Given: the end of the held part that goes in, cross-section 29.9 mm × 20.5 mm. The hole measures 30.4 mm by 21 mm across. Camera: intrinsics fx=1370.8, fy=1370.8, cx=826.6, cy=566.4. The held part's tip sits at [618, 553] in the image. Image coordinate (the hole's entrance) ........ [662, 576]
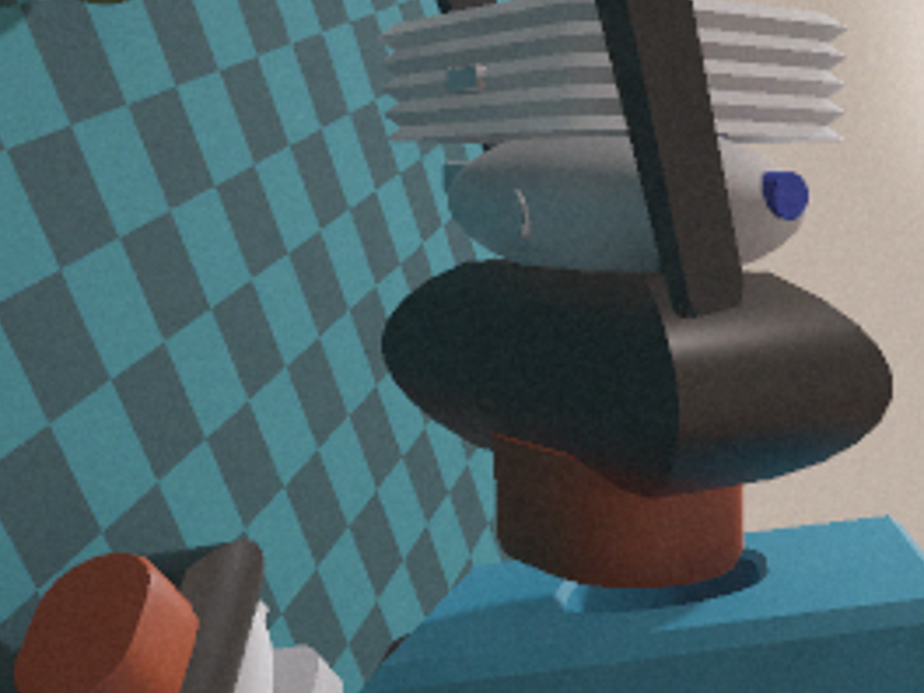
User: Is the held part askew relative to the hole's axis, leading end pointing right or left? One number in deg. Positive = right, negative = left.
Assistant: -6

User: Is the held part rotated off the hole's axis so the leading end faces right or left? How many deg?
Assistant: 6° left

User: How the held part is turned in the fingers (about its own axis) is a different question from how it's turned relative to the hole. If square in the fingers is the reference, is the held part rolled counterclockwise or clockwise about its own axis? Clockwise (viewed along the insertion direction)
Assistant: counterclockwise

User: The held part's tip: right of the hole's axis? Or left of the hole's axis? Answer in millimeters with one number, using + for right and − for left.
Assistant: -4.3

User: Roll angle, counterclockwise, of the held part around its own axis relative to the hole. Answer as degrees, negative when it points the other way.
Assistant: 36

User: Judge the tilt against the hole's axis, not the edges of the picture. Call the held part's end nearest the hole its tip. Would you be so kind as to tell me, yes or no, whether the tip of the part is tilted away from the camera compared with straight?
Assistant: Yes

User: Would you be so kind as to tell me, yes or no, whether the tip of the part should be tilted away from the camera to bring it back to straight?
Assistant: No

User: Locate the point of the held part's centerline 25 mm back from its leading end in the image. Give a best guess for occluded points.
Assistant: [611, 313]

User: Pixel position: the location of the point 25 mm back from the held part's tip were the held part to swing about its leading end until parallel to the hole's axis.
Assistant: [584, 314]

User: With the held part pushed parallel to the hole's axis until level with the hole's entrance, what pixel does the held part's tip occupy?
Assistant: [623, 590]

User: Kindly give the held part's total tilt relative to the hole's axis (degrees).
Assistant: 8
